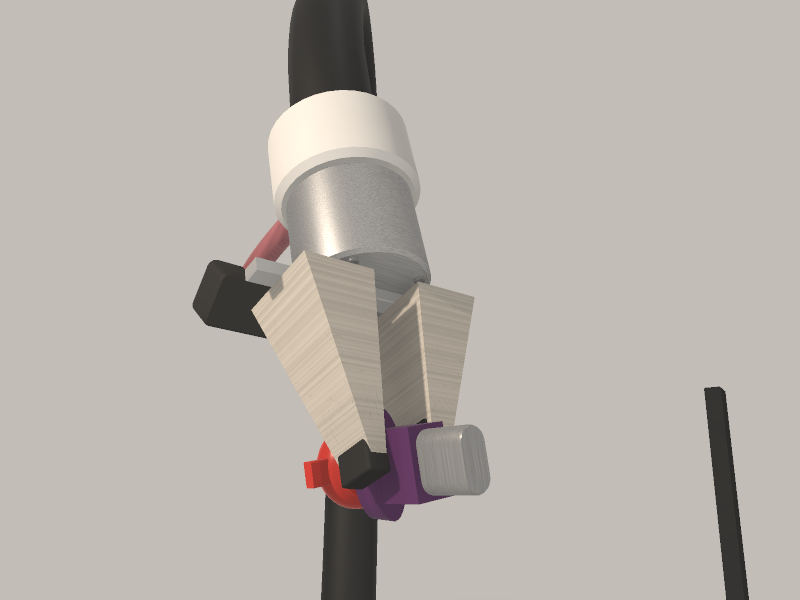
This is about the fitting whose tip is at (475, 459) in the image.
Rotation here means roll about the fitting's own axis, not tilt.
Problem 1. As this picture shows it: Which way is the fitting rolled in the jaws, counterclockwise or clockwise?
Counterclockwise

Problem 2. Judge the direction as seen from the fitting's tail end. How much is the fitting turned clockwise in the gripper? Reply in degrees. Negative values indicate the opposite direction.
+13.4

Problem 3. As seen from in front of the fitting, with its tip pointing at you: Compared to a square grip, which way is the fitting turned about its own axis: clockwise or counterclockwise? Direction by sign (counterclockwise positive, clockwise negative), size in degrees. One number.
+13.4

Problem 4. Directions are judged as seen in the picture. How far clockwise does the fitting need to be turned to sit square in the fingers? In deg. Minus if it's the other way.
+13.4
